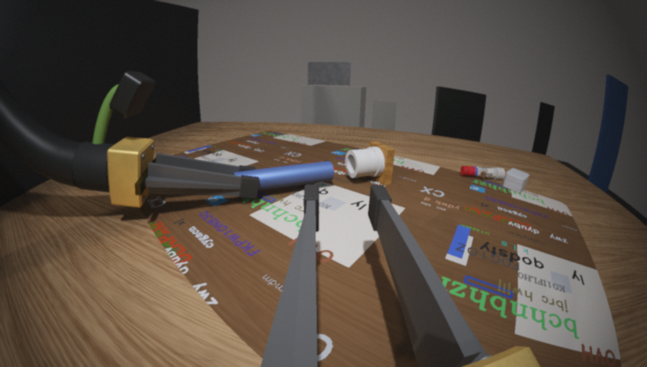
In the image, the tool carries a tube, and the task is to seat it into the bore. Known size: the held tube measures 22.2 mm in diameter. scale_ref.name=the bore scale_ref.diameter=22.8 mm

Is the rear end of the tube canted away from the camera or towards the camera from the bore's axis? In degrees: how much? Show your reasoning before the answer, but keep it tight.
If it were straight, the tube would be seen about 69° from end-on
It's seen about 68° from end-on
Its rear end leans 69 - 68 = 1° towards the camera, so its tip points away from the camera
=> towards, 1°

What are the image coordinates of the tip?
(330, 170)

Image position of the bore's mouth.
(351, 164)

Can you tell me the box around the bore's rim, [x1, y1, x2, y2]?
[347, 154, 355, 173]

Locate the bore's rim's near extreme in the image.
(355, 163)

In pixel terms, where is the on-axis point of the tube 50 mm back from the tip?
(287, 176)

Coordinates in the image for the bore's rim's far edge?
(347, 164)

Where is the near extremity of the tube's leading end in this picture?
(333, 170)

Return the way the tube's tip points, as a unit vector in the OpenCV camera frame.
[0.93, -0.13, 0.35]

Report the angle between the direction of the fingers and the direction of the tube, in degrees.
14°

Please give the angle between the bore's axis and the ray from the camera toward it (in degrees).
64°

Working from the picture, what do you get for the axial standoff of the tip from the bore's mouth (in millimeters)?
26.6 mm

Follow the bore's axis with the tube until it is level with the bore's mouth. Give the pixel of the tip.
(350, 168)
